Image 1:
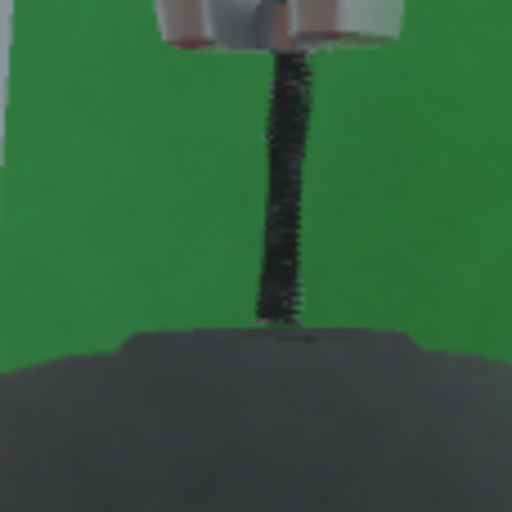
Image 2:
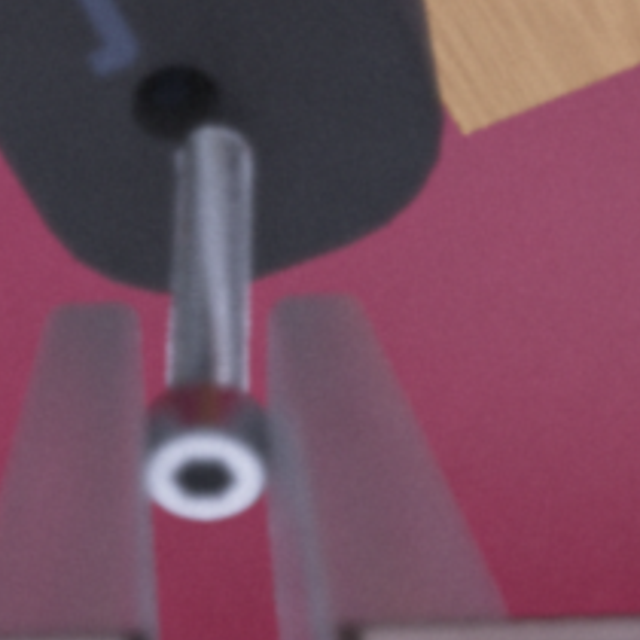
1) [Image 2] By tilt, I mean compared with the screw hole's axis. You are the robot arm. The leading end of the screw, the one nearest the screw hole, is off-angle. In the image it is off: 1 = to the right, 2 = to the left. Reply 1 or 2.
1
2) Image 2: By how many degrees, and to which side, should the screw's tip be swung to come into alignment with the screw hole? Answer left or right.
3 degrees, left
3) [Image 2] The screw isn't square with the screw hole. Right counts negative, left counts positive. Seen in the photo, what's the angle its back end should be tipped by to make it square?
-3°
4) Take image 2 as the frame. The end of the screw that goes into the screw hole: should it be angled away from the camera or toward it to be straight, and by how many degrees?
Away from the camera, 2°
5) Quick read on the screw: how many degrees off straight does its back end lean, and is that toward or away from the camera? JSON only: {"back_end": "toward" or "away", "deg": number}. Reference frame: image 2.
{"back_end": "away", "deg": 2}
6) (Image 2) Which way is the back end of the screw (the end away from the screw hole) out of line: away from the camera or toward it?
Away from the camera
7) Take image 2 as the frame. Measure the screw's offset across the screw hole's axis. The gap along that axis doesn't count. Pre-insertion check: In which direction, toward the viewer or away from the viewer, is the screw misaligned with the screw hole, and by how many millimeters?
Away from the viewer, 3 mm
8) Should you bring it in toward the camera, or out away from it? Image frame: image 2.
In toward the camera
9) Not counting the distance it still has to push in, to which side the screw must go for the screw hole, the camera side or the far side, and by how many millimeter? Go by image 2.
To the camera side, 3 mm.
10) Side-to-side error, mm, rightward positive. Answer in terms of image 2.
2 mm
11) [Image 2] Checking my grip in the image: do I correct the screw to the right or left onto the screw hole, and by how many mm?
Left, 2 mm
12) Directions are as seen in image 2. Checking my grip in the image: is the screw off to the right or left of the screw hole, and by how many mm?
Right, 2 mm
